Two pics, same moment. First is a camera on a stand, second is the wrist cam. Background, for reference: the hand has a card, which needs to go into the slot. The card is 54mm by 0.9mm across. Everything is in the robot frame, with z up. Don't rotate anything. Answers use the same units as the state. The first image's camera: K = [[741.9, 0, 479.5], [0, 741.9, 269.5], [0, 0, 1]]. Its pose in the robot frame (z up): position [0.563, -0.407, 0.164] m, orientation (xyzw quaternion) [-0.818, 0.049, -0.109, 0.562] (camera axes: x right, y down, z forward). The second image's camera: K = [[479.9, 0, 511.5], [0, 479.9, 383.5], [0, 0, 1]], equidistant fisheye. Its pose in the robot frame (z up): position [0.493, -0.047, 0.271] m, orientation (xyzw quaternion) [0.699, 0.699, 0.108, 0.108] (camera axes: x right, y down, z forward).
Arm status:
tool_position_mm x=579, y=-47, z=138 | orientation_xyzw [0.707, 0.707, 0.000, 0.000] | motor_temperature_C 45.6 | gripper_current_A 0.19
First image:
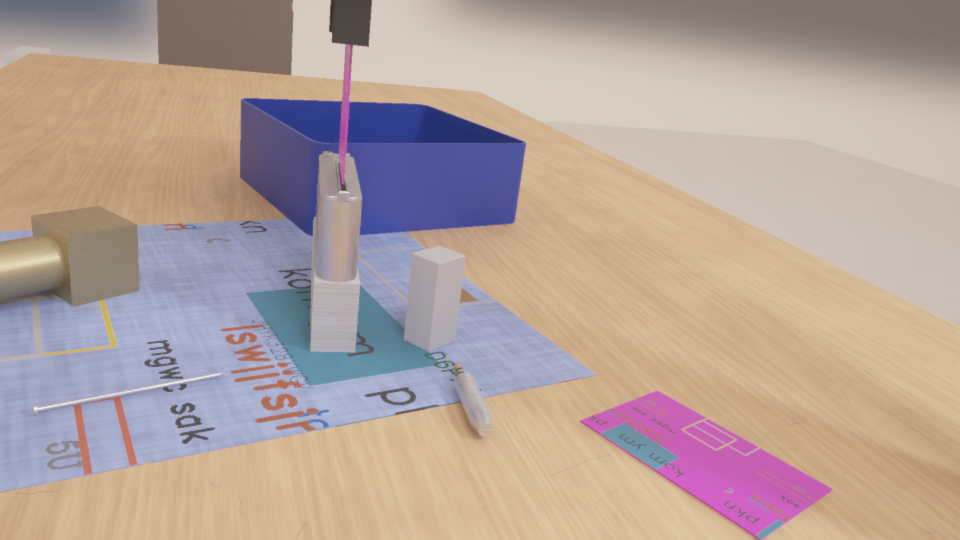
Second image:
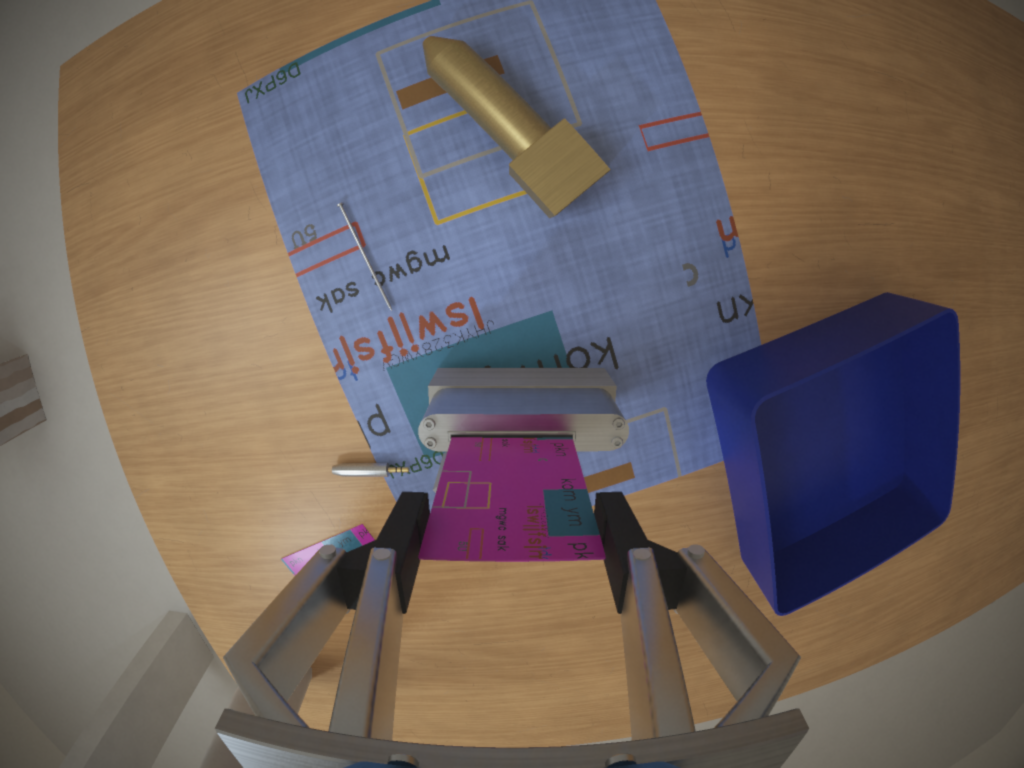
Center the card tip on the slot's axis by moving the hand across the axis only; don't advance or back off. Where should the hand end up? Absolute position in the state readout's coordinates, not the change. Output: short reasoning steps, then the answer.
Now at x=579, y=-47, z=138
Move by x=1, y=0, z=0
x: 579 + 1 = 580
y: -47 + 0 = -47
z: 138 + 0 = 138
Final answer: x=580, y=-47, z=138
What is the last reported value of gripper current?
0.19 A
